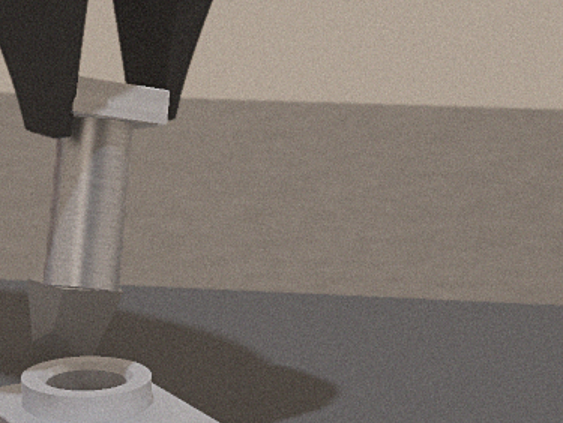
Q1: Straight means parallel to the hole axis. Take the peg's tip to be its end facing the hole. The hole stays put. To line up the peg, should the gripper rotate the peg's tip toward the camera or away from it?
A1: Rotate the tip 17.1° away from the camera.

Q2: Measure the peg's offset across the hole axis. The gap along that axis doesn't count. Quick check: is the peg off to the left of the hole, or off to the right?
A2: It's off to the left.

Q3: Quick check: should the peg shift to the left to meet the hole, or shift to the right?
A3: It should shift to the right.

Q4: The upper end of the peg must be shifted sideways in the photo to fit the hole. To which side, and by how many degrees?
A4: Left, 6.6°

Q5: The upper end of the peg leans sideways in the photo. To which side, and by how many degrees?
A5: Right, 6.6°

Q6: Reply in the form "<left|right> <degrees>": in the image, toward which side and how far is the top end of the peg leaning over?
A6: right 6.6
